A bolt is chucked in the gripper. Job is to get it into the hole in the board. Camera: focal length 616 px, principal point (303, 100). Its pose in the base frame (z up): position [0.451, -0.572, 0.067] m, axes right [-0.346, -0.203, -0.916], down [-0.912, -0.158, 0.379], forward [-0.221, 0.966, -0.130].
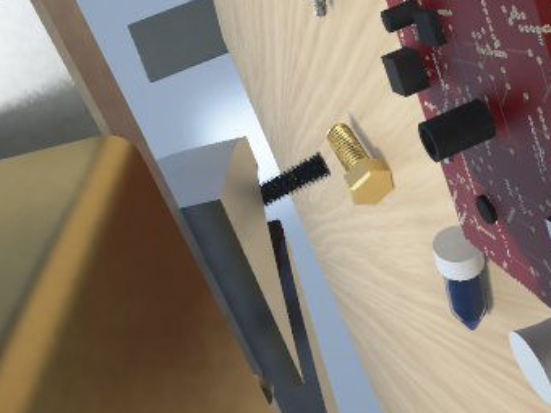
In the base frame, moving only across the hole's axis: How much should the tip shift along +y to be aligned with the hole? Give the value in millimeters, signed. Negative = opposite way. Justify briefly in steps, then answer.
Move down in the image ≈ 4.6 mm, along [-0.94, -0.34, 0.00]
Move farther from the camera ≈ 2.3 mm, along [-0.34, 0.94, 0.00]
y: 4.6 × -0.34 + 2.3 × 0.94 = 0.6 mm
=> 0.6
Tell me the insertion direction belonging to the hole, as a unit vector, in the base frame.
[0.00, 0.00, -1.00]
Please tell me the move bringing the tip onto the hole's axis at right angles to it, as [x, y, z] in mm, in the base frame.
[-5.1, 0.6, 0.0]
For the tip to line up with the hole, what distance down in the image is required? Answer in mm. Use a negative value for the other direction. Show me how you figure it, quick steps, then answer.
Tip at (324, 163), hole at (428, 142)
Gap along the axis ≈ 22.6 mm
Pushed straight in, it lands at (422, 121)
Its miss has a component of 21.8 px up in the image
Scale that way ≈ 4.73 px/mm
Offset = 21.8 / 4.73 = 4.6 mm
=> 4.6
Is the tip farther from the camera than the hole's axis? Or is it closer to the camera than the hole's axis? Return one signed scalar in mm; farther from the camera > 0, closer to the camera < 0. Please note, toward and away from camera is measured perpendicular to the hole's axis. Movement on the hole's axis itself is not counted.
-2.3
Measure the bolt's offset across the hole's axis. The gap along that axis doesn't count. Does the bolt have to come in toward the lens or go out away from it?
out
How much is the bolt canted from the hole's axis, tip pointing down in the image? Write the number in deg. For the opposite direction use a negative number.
-4
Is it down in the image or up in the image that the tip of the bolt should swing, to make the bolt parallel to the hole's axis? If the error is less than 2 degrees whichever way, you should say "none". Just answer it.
Down
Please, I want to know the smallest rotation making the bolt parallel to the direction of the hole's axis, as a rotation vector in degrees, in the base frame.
[1, 4, 0]
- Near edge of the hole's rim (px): (432, 141)
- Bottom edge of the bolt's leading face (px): (331, 176)
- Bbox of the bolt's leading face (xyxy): [318, 151, 331, 175]
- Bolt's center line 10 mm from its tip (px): (281, 185)
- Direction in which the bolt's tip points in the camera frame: [0.89, -0.45, 0.10]
